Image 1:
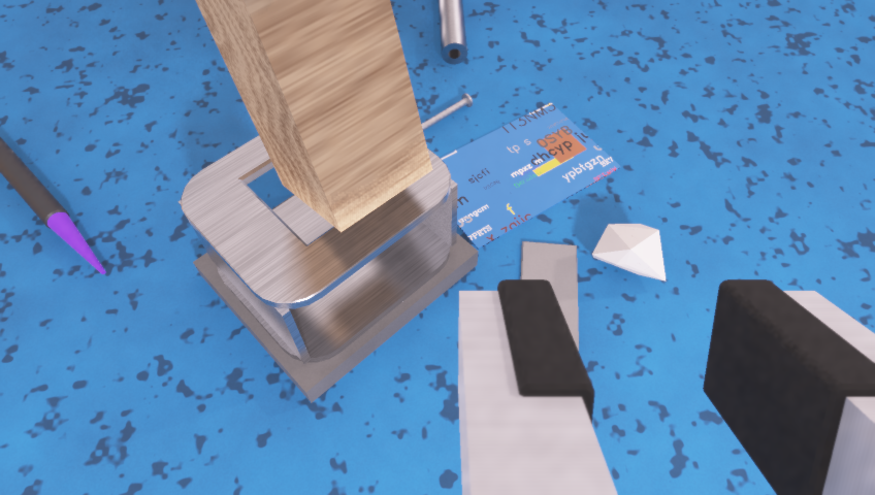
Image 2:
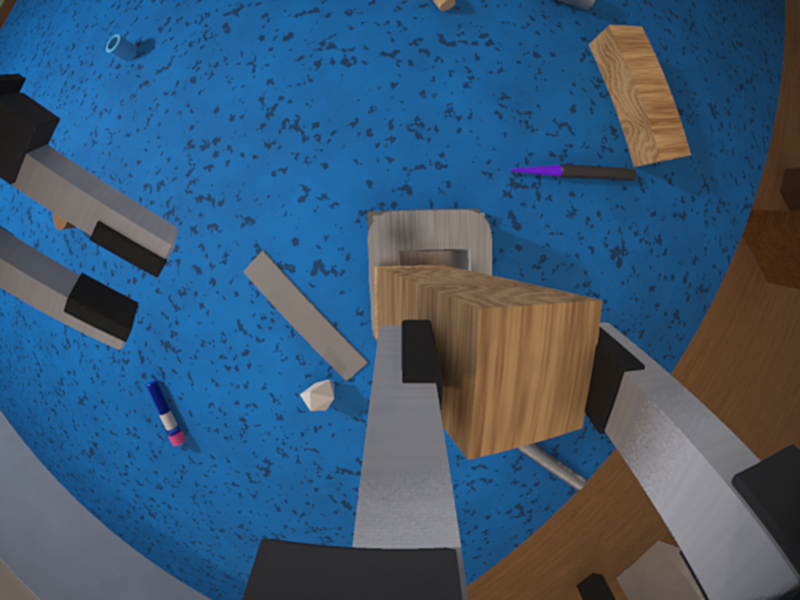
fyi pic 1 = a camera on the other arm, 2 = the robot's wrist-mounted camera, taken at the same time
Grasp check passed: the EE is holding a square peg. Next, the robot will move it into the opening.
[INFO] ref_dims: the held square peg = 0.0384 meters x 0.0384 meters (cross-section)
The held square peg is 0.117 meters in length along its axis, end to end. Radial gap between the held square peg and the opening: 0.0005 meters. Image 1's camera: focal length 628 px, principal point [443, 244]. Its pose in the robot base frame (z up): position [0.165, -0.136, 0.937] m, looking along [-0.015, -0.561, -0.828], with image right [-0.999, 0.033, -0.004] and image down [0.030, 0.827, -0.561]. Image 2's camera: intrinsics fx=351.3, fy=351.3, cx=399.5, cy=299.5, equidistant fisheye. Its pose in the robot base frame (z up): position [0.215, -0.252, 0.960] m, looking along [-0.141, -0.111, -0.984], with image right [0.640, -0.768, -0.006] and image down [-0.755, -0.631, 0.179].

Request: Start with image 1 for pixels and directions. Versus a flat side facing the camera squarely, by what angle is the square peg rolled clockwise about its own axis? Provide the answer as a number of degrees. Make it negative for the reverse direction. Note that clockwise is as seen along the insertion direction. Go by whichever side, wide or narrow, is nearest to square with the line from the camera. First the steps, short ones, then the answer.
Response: Across its leading end, its midline runs from [310, 207] to [398, 149]
Square to the camera, that would run from [302, 196] to [408, 159]
So it's rolled about 23° counterclockwise
So: -23
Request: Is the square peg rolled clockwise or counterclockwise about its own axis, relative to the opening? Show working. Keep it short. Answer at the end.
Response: Across its leading end, its midline runs from [310, 207] to [398, 149]
Matched to the opening, that would run from [311, 208] to [397, 149]
So it's rolled about 2° clockwise
So: Clockwise
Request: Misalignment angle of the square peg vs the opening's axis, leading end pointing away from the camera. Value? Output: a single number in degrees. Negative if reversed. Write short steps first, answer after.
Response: If it were straight, the square peg would be seen about 41° from end-on
It's seen about 55° from end-on
Its tail end leans 55 - 41 = 14° away from the camera, so its leading end points toward the camera
So: -14
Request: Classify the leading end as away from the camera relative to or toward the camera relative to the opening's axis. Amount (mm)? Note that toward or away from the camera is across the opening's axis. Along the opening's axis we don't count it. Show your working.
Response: Leading end at [356, 177], opening at [318, 179]
Gap along the axis ≈ 8.8 mm
Pushed straight in, it lands at [359, 193]
Its miss has a component of 21.9 px toward the camera
Scale that way ≈ 2.13 px/mm
Offset = 21.9 / 2.13 = 10.3 mm
So: 10.3 mm toward
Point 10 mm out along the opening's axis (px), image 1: [313, 161]
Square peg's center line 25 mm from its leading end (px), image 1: [333, 116]
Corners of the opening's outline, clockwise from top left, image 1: [241, 178], [327, 124], [394, 180], [306, 243]
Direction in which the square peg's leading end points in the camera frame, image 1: [0.18, 0.70, 0.69]
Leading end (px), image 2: [409, 300]
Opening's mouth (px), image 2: [435, 285]
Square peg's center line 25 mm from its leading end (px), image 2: [424, 309]
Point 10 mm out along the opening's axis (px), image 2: [437, 288]
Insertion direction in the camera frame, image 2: [0.01, -0.18, 0.98]
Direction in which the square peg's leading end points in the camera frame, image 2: [-0.26, -0.17, 0.95]
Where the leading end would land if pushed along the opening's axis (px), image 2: [409, 298]
